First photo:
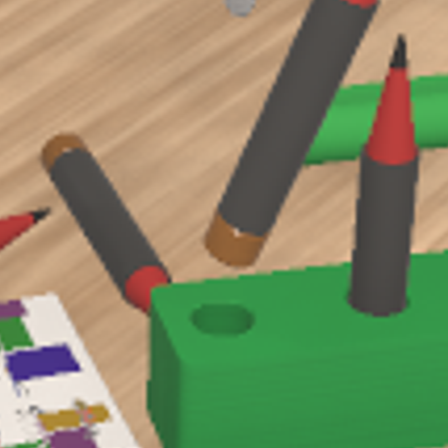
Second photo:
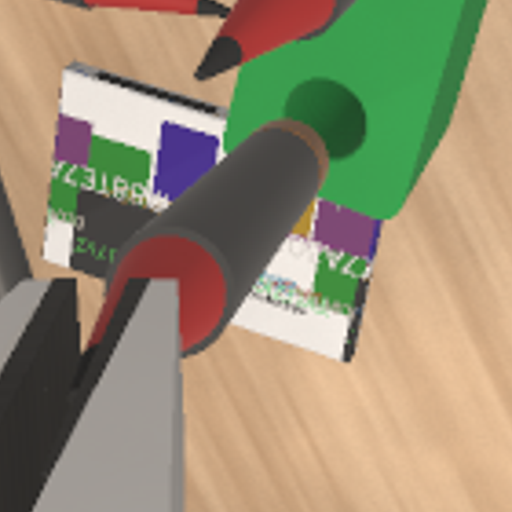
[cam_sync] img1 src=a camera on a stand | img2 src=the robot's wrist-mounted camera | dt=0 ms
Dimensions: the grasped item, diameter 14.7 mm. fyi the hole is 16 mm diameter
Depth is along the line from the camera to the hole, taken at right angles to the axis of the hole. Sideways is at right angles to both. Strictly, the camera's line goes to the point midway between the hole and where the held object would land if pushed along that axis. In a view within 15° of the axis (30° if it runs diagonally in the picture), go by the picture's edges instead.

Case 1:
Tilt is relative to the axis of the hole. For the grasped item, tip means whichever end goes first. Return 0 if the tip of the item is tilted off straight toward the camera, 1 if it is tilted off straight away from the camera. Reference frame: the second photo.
1
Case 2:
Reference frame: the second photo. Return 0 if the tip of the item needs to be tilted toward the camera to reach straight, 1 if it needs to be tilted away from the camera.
0
